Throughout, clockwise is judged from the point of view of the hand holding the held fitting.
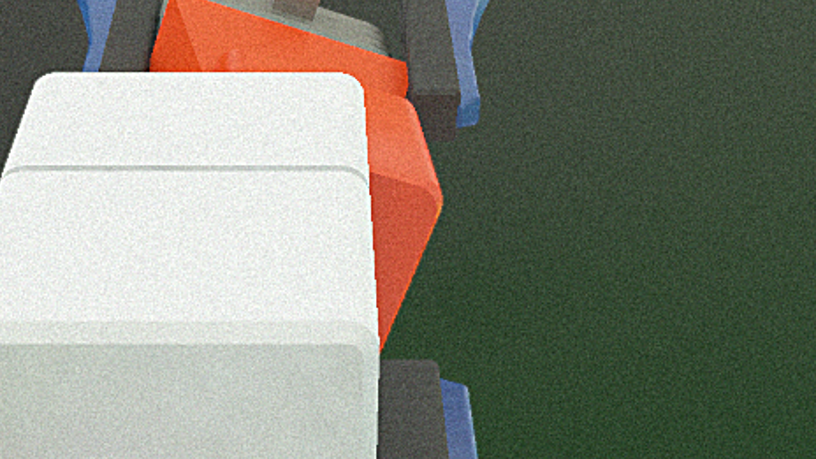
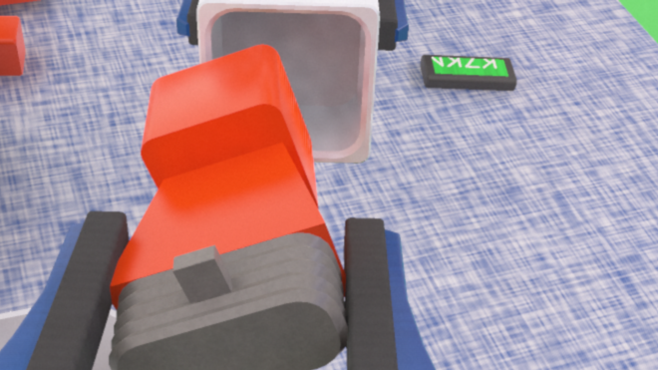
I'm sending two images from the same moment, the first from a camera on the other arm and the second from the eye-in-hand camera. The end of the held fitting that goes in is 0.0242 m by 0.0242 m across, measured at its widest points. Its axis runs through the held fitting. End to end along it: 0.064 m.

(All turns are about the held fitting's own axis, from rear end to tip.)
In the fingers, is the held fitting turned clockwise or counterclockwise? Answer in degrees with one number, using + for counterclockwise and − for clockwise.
19

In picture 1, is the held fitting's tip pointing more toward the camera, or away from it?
toward
